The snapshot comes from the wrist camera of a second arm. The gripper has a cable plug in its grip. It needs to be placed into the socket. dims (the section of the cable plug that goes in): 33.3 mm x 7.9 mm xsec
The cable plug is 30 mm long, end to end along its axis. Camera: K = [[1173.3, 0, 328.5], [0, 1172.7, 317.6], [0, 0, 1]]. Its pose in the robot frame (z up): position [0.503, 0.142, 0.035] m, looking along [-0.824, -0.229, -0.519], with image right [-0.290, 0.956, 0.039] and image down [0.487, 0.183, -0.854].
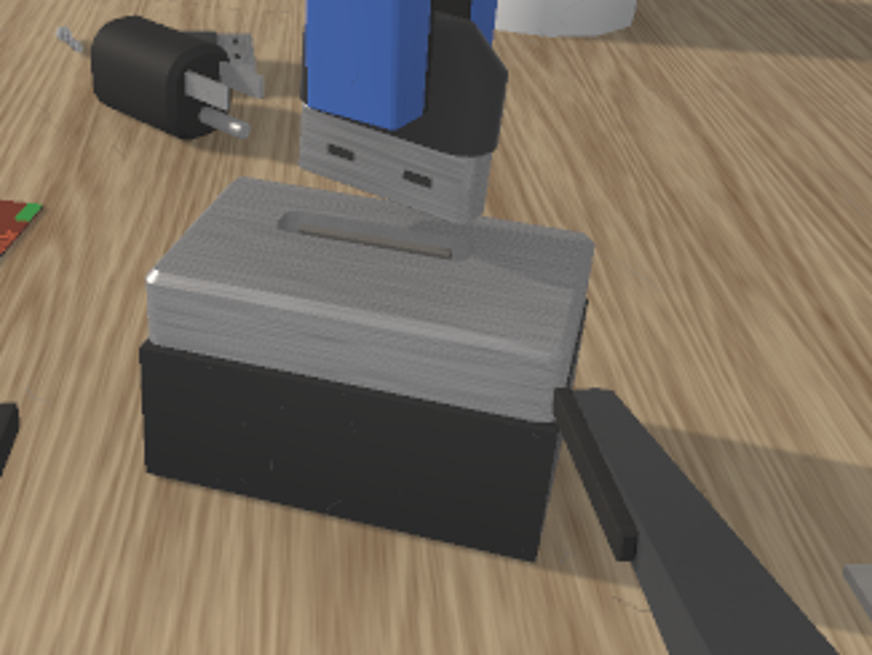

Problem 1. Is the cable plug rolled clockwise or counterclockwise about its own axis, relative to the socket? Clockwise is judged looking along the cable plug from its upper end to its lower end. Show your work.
Across its lower end, its midline runs from (307,159) to (476,219)
Matched to the socket, that would run from (293,170) to (487,207)
So it's rolled about 18° clockwise
So: clockwise

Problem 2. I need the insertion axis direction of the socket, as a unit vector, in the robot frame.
[0.00, 0.00, -1.00]

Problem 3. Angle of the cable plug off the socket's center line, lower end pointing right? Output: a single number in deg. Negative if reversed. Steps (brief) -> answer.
Lower end at (388,188)
10 mm back along its center line: (394,132)
If it were straight, that would be at (392,132)
The difference has a component of 1.7 px right
At about 6.19 px/mm, that's 1.7 / 6.19 = 0.3 mm
Its upper end leans asin(0.3 / 10) = 2° that way, so its lower end points left
So: -2

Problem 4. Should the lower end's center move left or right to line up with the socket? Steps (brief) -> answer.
Lower end at (388,188), socket at (374,235)
Gap along the axis ≈ 8.9 mm
Pushed straight in, it lands at (385,236)
Its miss has a component of 10.5 px right
Scale that way ≈ 5.88 px/mm
Offset = 10.5 / 5.88 = 1.8 mm
So: left

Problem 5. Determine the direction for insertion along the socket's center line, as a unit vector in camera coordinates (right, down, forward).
[-0.04, 0.85, 0.52]

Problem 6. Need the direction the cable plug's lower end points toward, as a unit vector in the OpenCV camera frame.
[-0.07, 0.84, 0.53]

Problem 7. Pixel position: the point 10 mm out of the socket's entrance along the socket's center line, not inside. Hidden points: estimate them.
(378,181)

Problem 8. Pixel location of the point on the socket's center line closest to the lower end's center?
(377,187)
